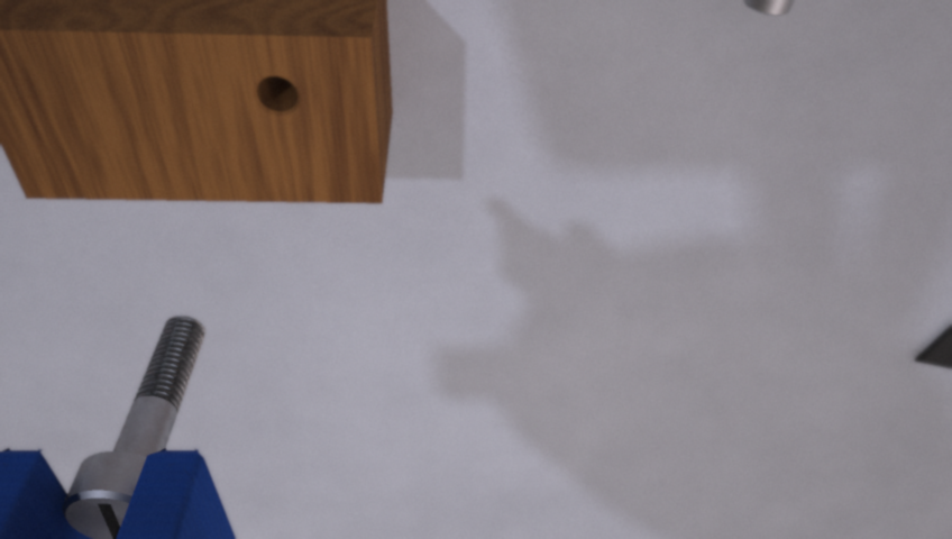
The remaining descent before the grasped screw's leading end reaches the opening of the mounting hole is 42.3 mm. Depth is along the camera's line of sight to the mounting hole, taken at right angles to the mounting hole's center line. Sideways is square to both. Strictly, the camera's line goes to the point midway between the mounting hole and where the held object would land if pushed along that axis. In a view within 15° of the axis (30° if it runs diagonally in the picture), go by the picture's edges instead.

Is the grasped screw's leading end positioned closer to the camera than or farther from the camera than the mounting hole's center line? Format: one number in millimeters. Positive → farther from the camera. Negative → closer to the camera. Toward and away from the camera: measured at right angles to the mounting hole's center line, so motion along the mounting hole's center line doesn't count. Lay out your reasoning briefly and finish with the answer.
Tip at [186, 328], mounting hole at [276, 95]
Gap along the axis ≈ 42.3 mm
Pushed straight in, it lands at [264, 96]
Its miss has a component of 5.3 px farther from the camera
Scale that way ≈ 6.12 px/mm
Offset = 5.3 / 6.12 = 0.9 mm
Answer: +0.9

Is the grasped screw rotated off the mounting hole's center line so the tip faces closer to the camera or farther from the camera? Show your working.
If it were straight, the grasped screw would be seen about 51° from end-on
It's seen about 49° from end-on
Its tail end leans 51 - 49 = 2° closer to the camera, so its tip points farther from the camera
Answer: farther

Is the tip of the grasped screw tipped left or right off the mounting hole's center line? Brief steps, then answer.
Tip at [186, 328]
20 mm back along its center line: [115, 512]
If it were straight, that would be at [121, 517]
The difference has a component of 7.6 px left
At about 13.49 px/mm, that's 7.6 / 13.49 = 0.6 mm
Its tail end leans asin(0.6 / 20) = 2° that way, so its tip points right
Answer: right
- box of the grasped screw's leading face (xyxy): [164, 314, 206, 342]
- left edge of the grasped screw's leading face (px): [165, 322]
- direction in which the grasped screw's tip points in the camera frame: [0.00, -0.67, 0.75]
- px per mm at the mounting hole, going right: 7.7
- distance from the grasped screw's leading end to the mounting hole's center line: 1.7 mm
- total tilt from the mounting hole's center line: 2°
